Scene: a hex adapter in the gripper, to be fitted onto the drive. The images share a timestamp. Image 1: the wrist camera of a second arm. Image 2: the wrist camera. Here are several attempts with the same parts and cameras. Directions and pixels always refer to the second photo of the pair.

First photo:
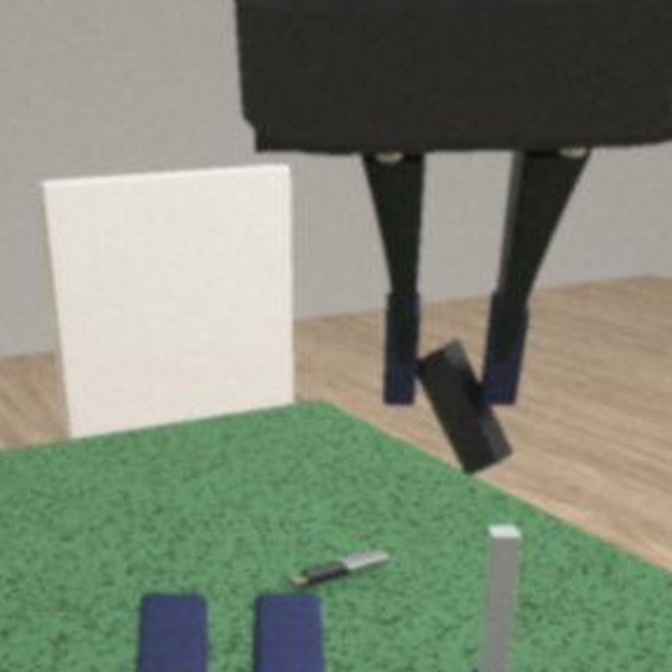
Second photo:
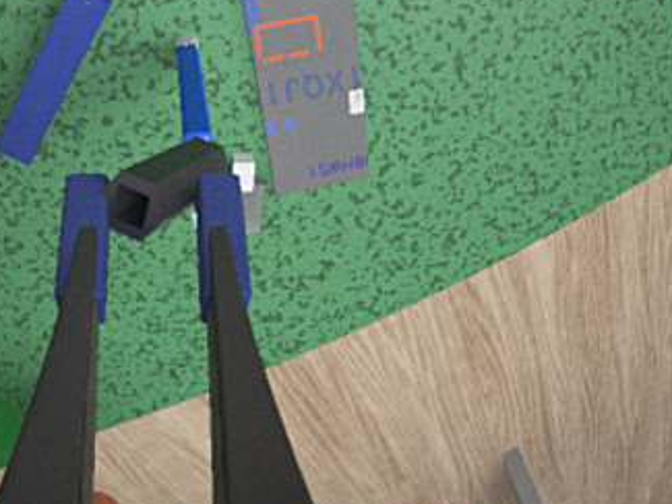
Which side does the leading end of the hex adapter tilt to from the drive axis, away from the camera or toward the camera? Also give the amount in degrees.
Away, 18°

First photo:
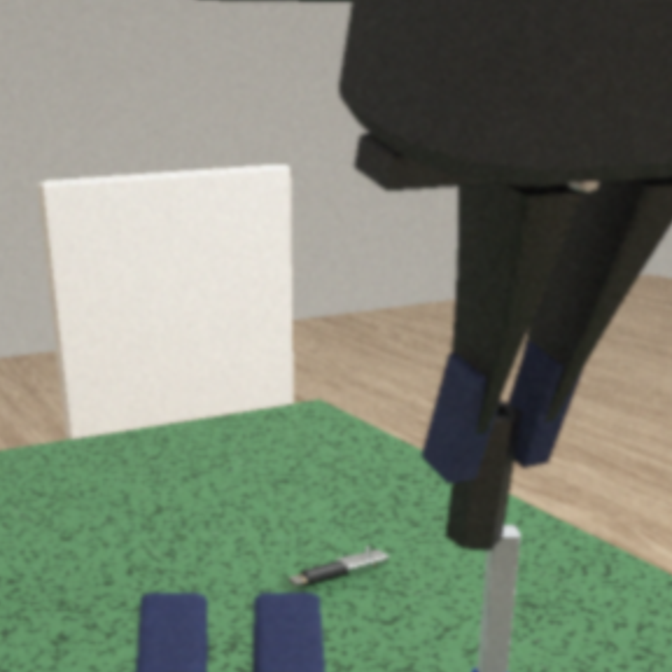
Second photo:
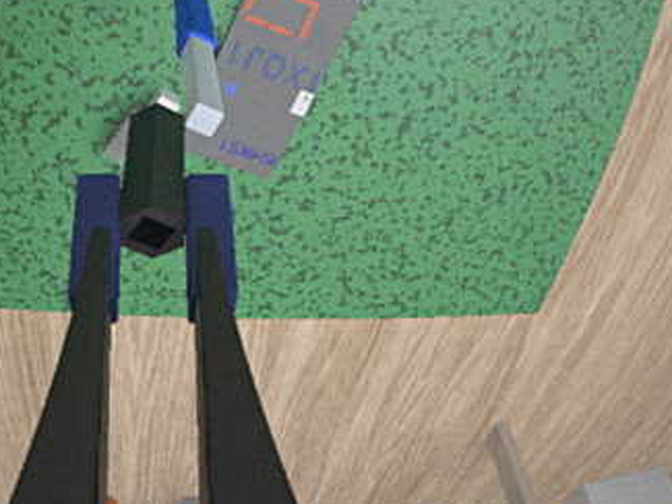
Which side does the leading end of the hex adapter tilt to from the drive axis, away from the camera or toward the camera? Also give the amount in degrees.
Toward, 7°

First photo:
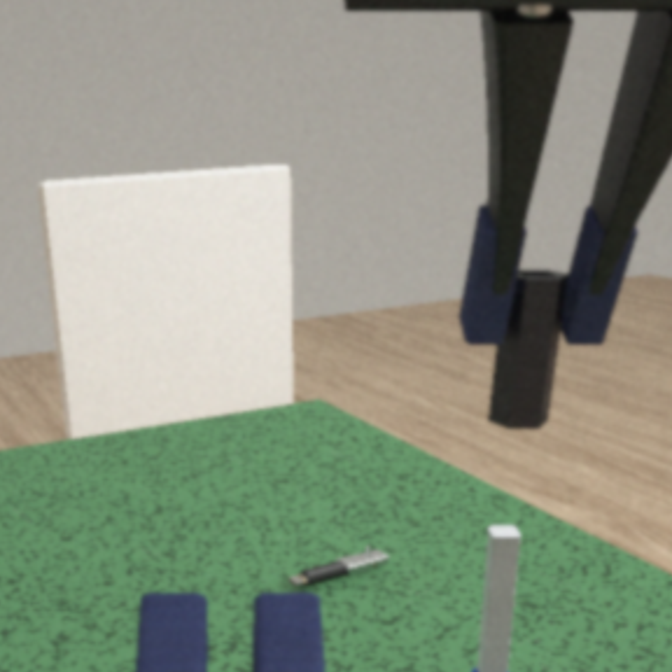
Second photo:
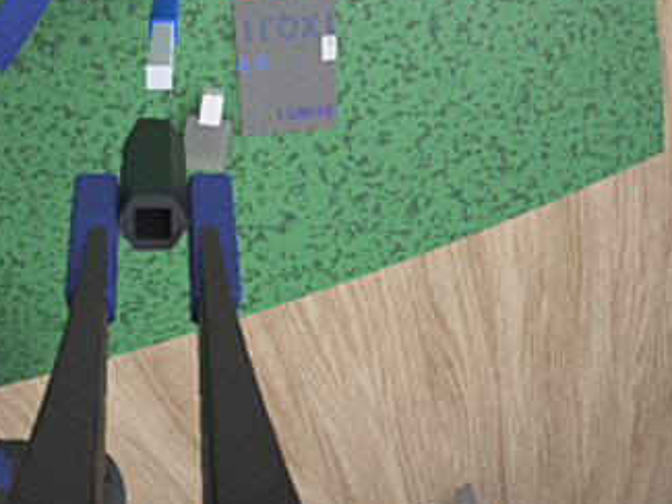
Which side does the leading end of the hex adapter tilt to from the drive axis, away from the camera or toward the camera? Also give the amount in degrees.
0°
